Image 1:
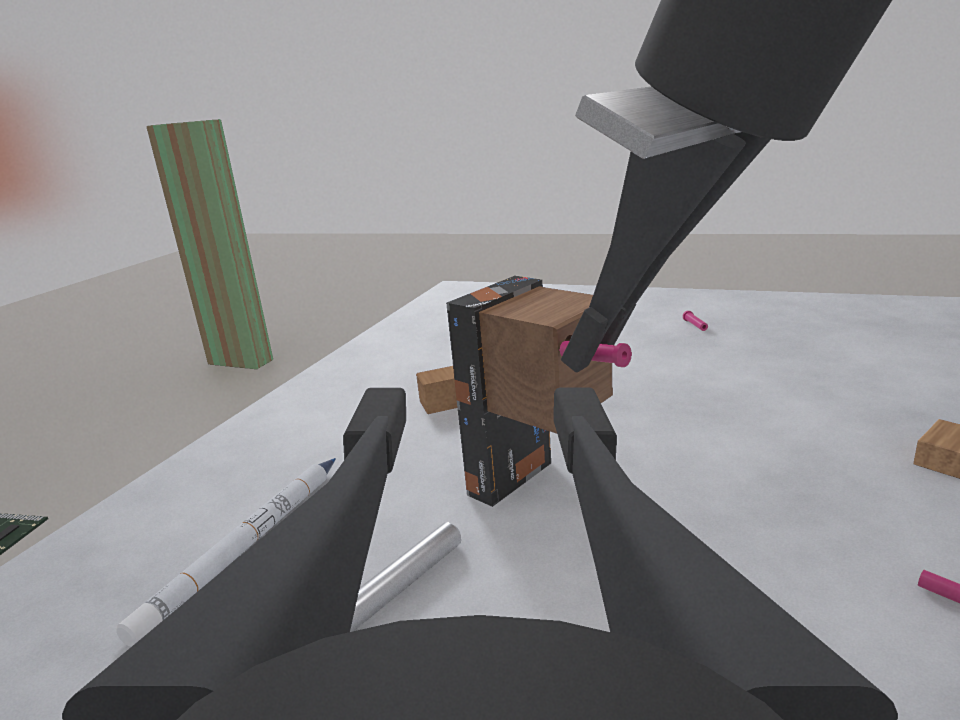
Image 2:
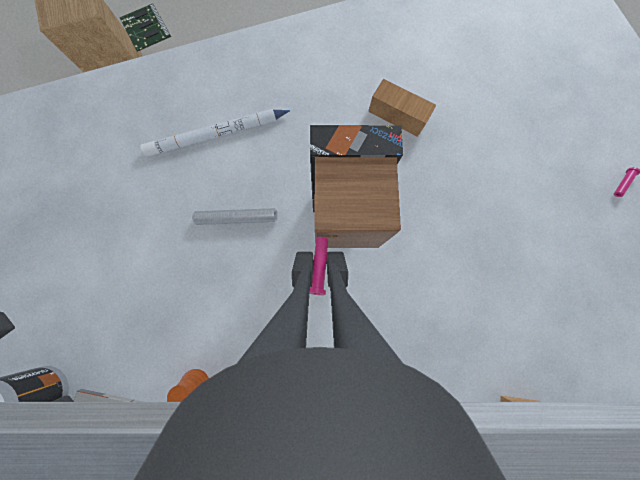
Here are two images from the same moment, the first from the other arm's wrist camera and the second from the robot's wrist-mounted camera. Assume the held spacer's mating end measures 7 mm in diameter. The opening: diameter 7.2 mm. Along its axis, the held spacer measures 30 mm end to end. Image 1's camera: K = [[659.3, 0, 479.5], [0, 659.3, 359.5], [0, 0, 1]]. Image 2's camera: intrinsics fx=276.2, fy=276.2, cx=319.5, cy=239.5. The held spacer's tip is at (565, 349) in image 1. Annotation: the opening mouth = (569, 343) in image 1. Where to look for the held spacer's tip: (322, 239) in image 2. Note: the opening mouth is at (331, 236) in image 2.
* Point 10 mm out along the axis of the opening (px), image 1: (589, 347)
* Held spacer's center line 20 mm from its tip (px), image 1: (603, 353)
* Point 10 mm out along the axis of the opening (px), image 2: (331, 253)
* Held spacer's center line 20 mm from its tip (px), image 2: (318, 274)
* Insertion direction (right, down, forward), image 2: [0.00, -0.98, 0.20]
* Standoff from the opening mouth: 2 mm
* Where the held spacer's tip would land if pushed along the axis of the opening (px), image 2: (322, 236)
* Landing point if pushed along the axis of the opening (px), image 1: (562, 348)

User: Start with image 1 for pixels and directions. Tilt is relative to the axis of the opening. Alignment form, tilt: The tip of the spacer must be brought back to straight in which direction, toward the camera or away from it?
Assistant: The tip must be brought back 9° toward the camera.

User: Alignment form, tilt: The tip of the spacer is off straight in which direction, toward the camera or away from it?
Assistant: The tip is off straight by 9° away from the camera.

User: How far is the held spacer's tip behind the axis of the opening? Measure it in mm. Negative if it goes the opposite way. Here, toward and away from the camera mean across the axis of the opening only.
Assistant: -4

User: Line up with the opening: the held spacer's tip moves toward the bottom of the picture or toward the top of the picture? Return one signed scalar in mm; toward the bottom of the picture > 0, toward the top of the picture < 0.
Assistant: -3

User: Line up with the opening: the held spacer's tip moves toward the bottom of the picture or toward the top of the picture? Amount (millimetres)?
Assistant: Up, 3 mm

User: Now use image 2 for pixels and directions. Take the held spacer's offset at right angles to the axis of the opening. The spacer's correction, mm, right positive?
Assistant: 5 mm

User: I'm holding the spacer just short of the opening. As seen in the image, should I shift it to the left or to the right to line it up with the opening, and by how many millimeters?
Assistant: To the right, 5 mm
